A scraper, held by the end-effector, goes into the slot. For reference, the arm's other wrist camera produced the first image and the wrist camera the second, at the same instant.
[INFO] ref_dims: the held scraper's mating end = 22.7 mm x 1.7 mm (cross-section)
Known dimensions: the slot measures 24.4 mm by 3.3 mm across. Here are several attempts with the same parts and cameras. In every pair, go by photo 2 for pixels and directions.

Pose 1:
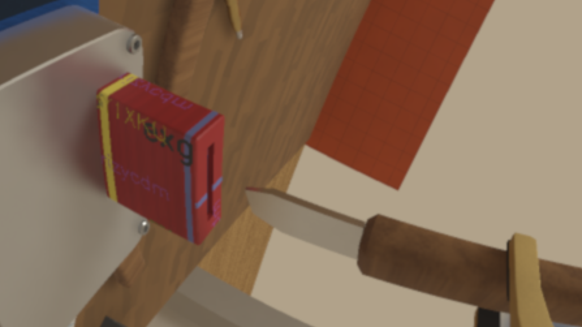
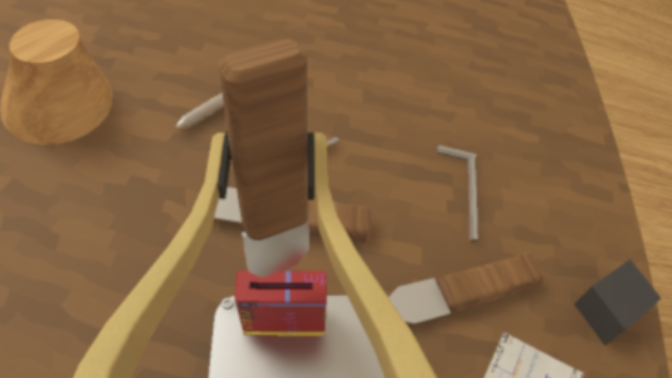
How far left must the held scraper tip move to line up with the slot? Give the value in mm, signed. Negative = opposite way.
0.0
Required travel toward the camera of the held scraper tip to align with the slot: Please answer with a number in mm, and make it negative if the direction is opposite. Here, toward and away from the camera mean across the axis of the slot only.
0.3
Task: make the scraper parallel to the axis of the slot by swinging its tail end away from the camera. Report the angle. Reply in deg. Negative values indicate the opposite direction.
0.0
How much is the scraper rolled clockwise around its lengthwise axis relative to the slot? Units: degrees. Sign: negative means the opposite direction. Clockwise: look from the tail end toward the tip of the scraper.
-25.1
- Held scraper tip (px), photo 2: (279, 270)
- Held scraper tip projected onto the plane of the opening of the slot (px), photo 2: (280, 285)
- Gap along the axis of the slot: 11.5 mm

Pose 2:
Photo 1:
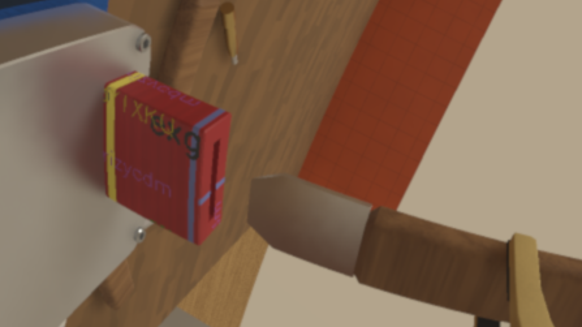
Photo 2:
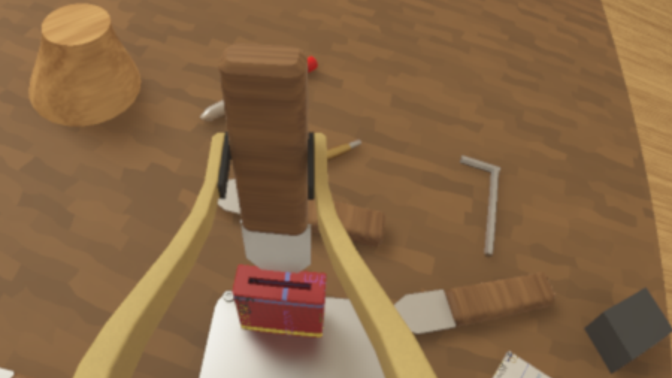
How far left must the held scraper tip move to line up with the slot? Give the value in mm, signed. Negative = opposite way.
0.5
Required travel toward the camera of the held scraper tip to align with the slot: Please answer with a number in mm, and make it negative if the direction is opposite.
-0.5
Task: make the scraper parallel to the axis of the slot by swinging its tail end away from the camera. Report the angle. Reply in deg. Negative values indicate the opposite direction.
0.0
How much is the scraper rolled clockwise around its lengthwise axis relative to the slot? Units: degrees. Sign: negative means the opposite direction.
0.0
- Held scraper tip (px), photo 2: (279, 270)
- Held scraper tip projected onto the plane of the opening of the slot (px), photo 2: (280, 284)
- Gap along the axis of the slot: 10.9 mm

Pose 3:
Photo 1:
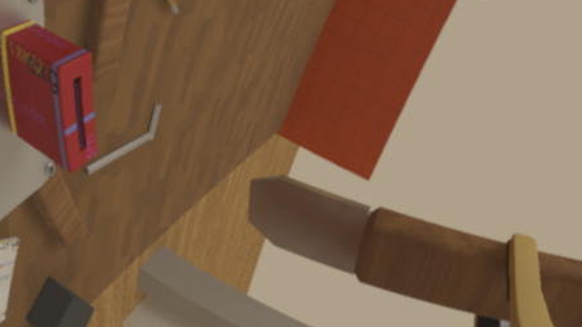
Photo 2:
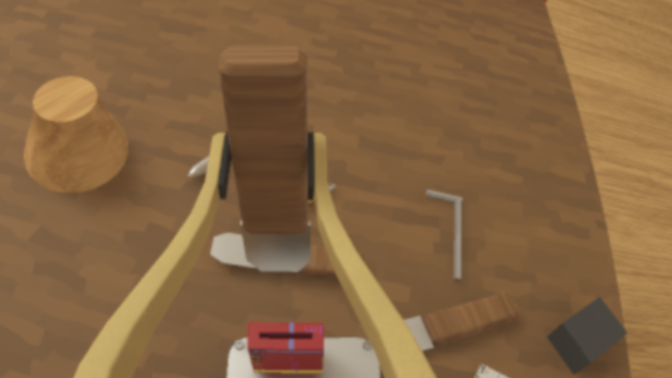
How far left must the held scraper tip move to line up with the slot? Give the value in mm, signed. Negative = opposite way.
0.0
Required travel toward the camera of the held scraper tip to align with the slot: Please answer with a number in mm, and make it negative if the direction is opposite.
0.0
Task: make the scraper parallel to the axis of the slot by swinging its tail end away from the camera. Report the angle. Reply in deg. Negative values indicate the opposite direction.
0.0
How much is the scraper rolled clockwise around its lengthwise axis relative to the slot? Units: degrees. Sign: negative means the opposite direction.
0.0
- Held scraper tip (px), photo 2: (279, 270)
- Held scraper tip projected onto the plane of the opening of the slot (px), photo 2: (285, 335)
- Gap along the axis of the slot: 60.1 mm

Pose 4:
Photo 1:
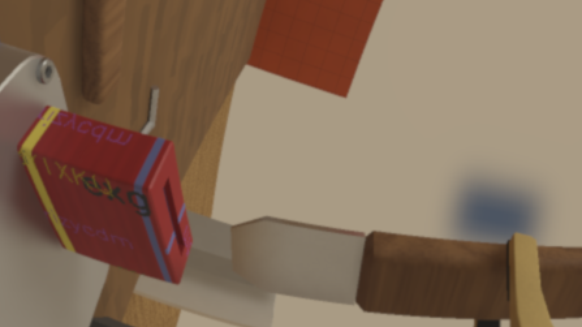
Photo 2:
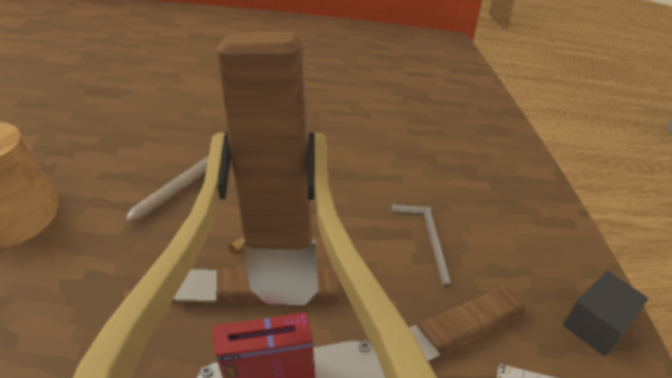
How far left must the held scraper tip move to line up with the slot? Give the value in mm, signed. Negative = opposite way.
9.8
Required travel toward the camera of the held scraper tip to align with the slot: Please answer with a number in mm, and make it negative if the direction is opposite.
2.5
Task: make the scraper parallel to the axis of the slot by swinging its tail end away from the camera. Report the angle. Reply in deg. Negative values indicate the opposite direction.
0.0
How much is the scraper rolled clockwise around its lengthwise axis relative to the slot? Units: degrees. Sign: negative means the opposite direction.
14.4
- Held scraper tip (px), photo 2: (285, 303)
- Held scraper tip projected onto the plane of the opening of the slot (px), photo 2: (288, 324)
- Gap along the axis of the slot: 11.9 mm

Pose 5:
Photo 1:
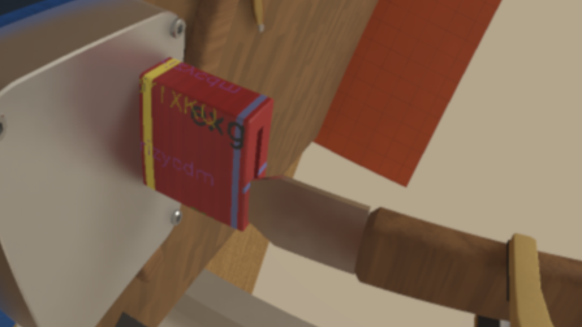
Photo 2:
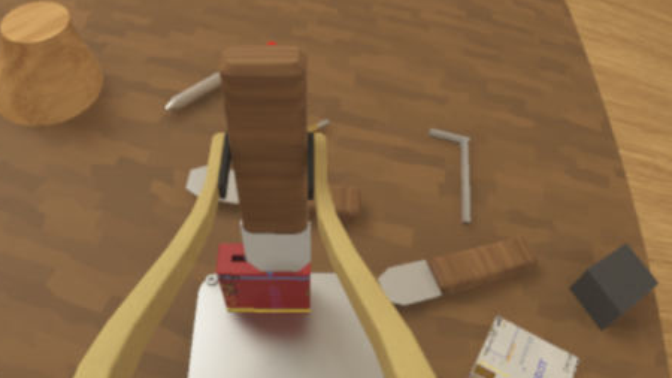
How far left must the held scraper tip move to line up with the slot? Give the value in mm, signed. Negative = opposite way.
5.4
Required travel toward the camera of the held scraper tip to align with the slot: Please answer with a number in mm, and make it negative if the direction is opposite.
-6.3
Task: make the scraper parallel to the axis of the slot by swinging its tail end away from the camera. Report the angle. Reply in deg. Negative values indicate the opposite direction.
0.0
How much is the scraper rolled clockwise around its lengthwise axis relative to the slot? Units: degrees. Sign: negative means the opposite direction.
0.0
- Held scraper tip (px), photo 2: (279, 270)
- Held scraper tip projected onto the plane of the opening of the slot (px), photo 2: (279, 271)
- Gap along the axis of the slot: 1.0 mm
